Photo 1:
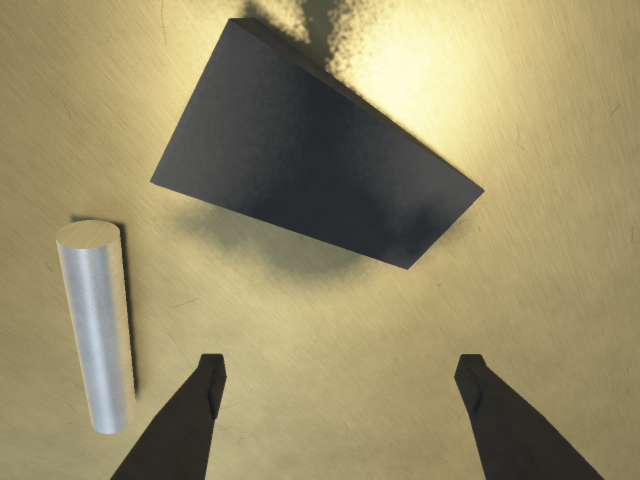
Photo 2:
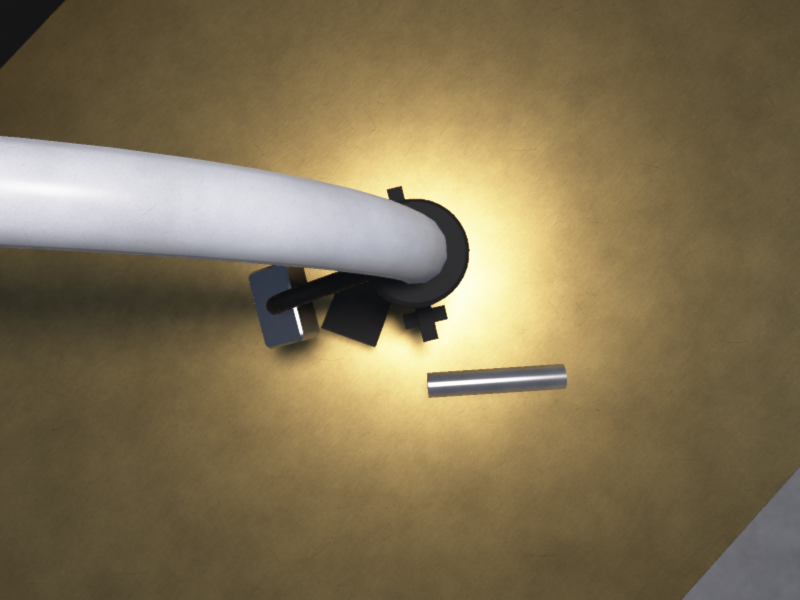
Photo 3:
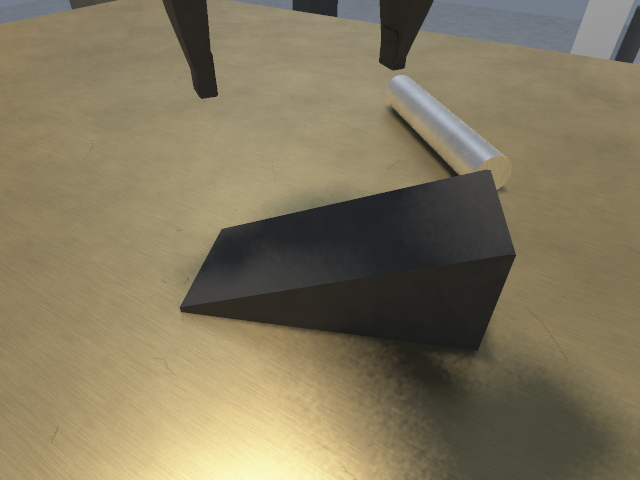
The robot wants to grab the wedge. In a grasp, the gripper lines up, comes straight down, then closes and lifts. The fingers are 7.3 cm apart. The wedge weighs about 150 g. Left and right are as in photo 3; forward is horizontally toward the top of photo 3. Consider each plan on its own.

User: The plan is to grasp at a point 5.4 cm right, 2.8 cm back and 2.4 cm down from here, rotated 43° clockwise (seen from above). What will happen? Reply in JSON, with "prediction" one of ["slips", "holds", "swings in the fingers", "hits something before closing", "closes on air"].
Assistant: {"prediction": "closes on air"}

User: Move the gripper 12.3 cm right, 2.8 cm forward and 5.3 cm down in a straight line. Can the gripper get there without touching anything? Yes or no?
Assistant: Yes
